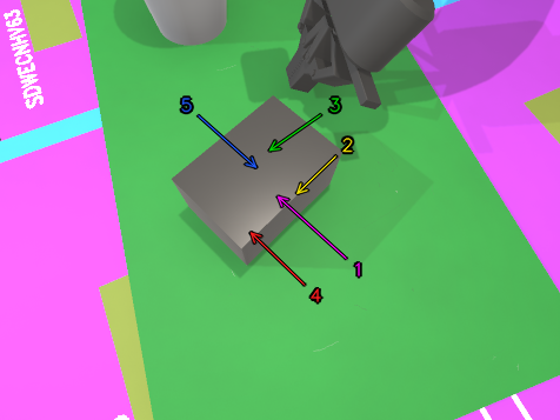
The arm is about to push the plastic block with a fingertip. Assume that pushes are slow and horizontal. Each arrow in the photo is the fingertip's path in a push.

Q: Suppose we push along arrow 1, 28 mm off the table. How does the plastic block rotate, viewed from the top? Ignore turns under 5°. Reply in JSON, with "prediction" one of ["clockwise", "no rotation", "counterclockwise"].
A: {"prediction": "no rotation"}
